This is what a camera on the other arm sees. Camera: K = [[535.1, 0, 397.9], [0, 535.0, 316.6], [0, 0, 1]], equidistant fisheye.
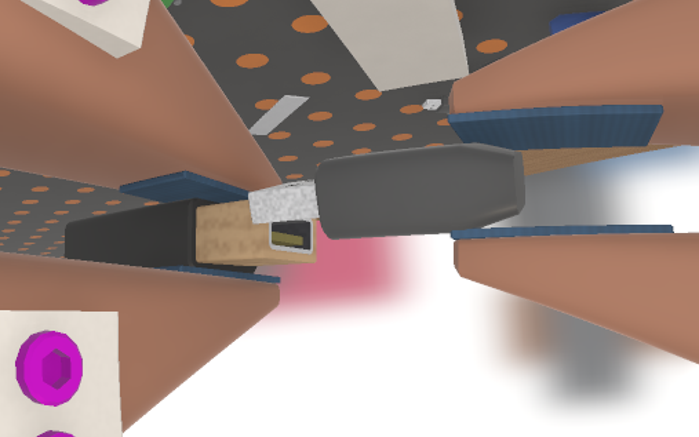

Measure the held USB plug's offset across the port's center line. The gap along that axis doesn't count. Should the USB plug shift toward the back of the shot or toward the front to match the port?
Toward the back
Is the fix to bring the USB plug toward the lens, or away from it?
Away from the lens, 6 mm.
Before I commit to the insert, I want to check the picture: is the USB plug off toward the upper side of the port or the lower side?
It's off toward the upper side in the picture.
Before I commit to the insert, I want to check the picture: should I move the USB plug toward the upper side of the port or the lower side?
Move it toward the lower side in the picture.
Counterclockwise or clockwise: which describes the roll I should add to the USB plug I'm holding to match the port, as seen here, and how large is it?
Clockwise, 17°.
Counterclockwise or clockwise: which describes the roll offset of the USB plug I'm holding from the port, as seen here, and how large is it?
Counterclockwise, 17°.
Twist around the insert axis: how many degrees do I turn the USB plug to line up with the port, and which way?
17°, clockwise
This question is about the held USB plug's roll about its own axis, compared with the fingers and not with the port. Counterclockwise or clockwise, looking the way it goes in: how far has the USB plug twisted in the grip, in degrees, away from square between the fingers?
counterclockwise, 17 degrees
